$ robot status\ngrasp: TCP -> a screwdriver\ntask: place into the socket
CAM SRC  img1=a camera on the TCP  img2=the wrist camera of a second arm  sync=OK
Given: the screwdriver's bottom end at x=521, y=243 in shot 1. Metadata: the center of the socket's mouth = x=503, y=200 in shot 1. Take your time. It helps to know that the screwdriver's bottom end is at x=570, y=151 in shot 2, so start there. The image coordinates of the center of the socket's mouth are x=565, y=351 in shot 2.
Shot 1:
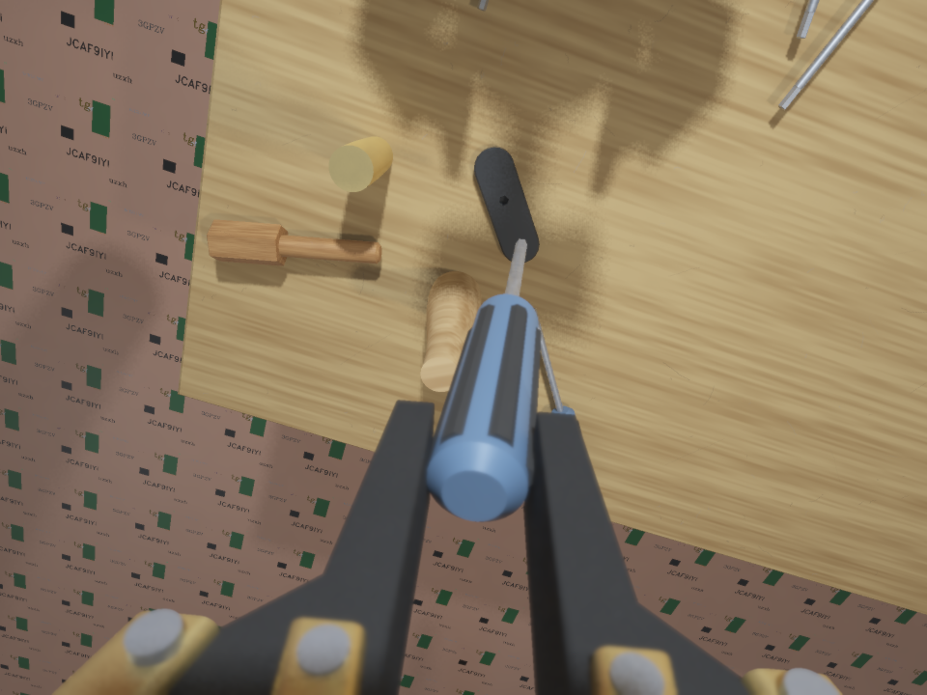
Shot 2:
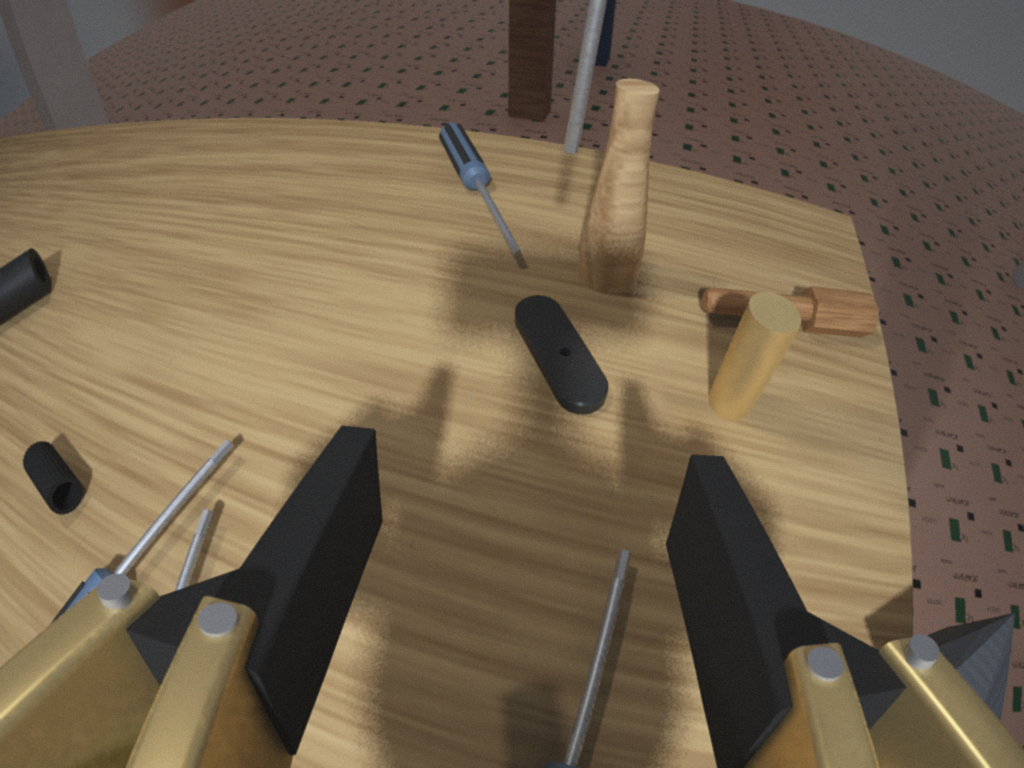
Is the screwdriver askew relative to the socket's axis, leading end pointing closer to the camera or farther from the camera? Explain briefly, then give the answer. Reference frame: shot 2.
Leading end at x=570, y=151
30 mm back along its center line: x=588, y=54
If it were straight, that would be at x=578, y=54
The difference has a component of 1.5 px farther from the camera
At about 1.12 px/mm, that's 1.5 / 1.12 = 1.3 mm
Its back end leans asin(1.3 / 30) = 2° that way, so its leading end points closer to the camera
Answer: closer

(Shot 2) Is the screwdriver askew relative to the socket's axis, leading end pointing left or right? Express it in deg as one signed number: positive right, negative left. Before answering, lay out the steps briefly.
Leading end at x=570, y=151
30 mm back along its center line: x=588, y=54
If it were straight, that would be at x=578, y=54
The difference has a component of 10.0 px right
At about 3.88 px/mm, that's 10.0 / 3.88 = 2.6 mm
Its back end leans asin(2.6 / 30) = 5° that way, so its leading end points left
Answer: -5

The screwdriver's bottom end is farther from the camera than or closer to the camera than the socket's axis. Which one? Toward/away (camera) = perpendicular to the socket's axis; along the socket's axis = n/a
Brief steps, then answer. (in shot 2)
Leading end at x=570, y=151, socket at x=565, y=351
Gap along the axis ≈ 89.2 mm
Pushed straight in, it lands at x=551, y=352
Its miss has a component of 3.0 px closer to the camera
Scale that way ≈ 1.9 px/mm
Offset = 3.0 / 1.9 = 1.6 mm
Answer: closer
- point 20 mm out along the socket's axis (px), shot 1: x=504, y=208
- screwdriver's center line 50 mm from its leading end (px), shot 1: x=512, y=292
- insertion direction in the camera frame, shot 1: [0.05, -0.43, 0.90]
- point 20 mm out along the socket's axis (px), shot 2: x=569, y=316
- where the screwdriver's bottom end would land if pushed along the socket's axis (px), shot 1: x=514, y=199

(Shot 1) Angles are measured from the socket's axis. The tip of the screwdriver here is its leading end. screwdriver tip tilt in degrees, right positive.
5

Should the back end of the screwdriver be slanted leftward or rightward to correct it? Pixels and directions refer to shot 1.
It should be slanted rightward.
